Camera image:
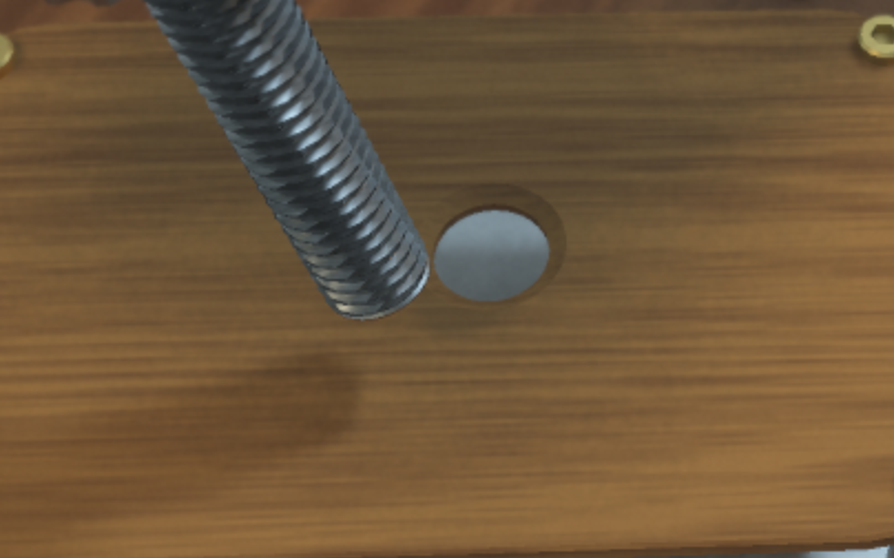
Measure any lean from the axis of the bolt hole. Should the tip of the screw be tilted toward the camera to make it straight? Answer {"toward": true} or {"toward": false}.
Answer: {"toward": false}
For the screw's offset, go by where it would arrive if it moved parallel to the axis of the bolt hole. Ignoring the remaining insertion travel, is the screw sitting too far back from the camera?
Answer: No.
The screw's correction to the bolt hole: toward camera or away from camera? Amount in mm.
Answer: Away from camera, 9.3 mm.
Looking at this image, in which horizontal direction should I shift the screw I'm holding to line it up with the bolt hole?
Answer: To the right.
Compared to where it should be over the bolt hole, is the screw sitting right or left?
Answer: left
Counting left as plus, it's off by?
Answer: 10.6 mm
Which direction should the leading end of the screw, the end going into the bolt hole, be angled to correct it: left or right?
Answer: left
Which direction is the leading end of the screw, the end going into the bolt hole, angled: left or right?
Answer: right
